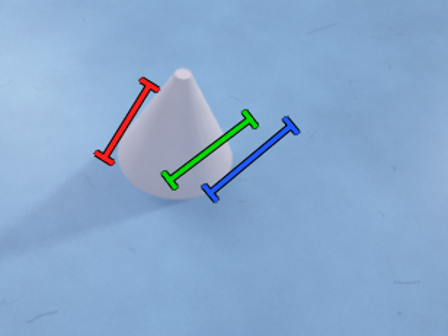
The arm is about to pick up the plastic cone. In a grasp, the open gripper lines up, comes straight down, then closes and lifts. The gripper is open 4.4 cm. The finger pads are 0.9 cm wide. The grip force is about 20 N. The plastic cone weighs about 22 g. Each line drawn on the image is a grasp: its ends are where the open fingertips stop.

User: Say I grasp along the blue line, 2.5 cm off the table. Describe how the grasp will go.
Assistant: The fingers miss it, and close on air.
